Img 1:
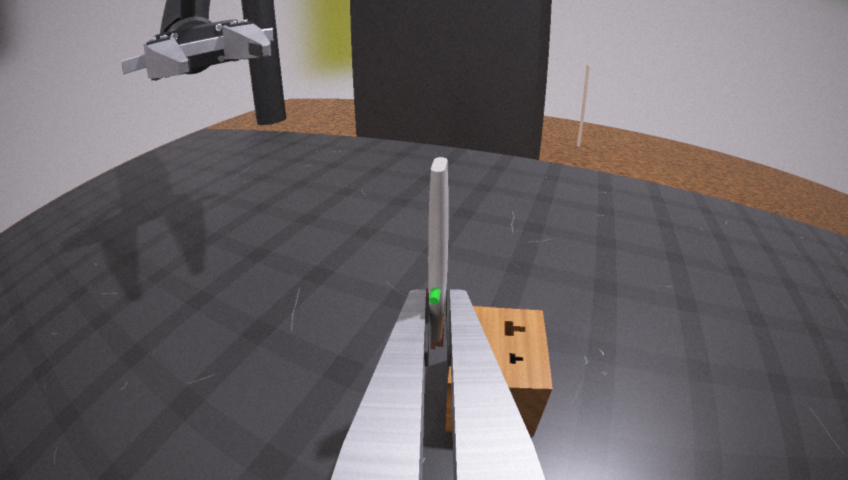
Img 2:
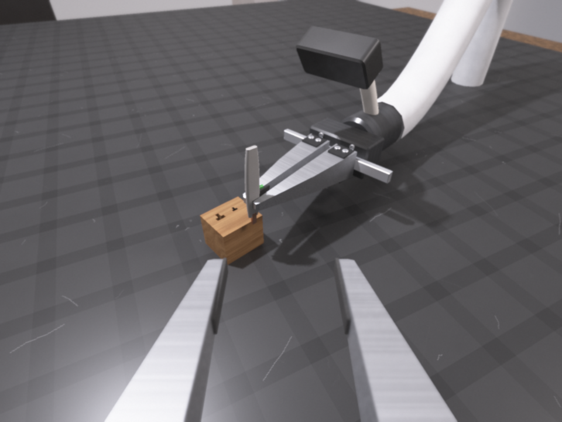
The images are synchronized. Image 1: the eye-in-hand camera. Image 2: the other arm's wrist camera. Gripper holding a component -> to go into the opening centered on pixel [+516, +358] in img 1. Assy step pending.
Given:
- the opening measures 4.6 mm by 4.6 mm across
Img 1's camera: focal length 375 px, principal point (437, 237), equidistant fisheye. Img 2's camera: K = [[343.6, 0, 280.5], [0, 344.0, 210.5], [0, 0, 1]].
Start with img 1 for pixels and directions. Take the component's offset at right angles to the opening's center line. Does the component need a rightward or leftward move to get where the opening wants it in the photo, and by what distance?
Rightward, 27.0 mm

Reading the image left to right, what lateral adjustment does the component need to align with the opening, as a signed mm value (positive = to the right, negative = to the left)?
+27.0 mm

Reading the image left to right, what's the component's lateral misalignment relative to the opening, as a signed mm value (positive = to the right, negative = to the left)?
-27.0 mm

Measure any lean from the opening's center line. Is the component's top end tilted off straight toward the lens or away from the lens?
Toward the lens, 3 degrees.

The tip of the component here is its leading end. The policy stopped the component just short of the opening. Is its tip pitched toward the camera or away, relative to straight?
Its tip is pitched away from the camera.

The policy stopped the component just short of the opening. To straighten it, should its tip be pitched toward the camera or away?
Its tip should be pitched toward the camera.
